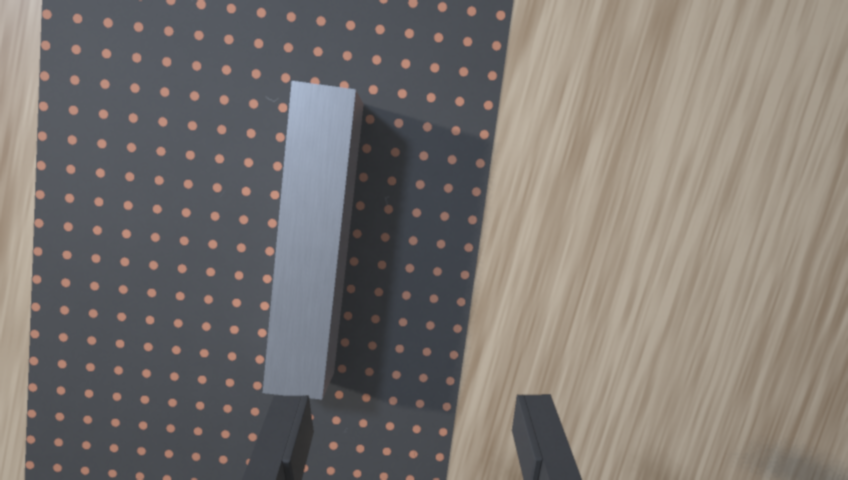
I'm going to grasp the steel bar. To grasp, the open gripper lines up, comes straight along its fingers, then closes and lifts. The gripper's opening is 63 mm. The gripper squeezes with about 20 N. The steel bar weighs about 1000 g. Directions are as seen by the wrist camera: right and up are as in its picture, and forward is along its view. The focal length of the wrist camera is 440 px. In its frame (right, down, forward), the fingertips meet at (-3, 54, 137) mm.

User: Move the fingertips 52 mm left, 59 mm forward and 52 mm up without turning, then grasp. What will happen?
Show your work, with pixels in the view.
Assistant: Open fingertips: (228, 243) and (370, 244)
Their height above the table: 39 mm
Way in: clear.
Between the pads: nothing. They close 5 mm short of it.
Answer: The fingers miss it, and close on air.

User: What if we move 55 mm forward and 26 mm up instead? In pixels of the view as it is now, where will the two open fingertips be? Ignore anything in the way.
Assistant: (344, 304) and (487, 304)
